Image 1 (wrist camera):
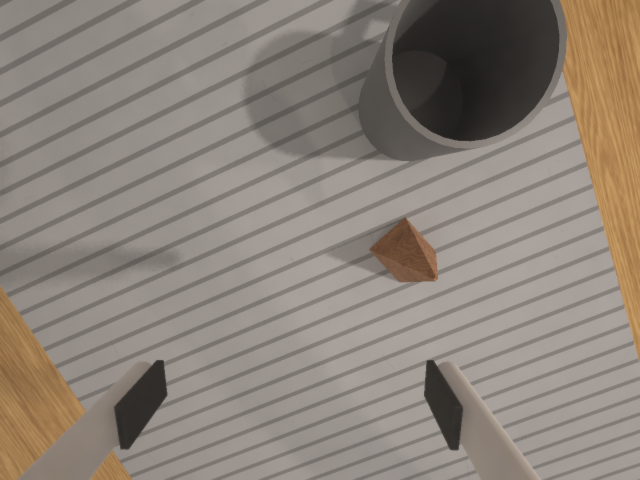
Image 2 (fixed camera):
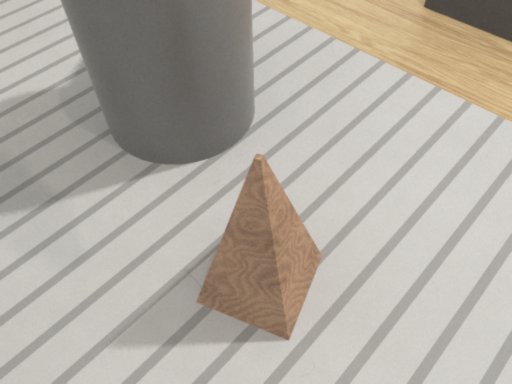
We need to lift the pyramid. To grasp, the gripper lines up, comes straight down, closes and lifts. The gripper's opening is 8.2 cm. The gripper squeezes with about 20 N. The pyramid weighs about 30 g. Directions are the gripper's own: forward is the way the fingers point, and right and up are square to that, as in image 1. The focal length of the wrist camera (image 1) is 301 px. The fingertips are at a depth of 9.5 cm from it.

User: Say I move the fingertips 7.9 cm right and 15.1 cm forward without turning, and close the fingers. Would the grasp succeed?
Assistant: Yes

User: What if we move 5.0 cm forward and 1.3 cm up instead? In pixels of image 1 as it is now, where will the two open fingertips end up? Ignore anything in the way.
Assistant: [216, 284] and [390, 284]

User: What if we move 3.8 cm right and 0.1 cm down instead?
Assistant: [285, 379] and [543, 379]
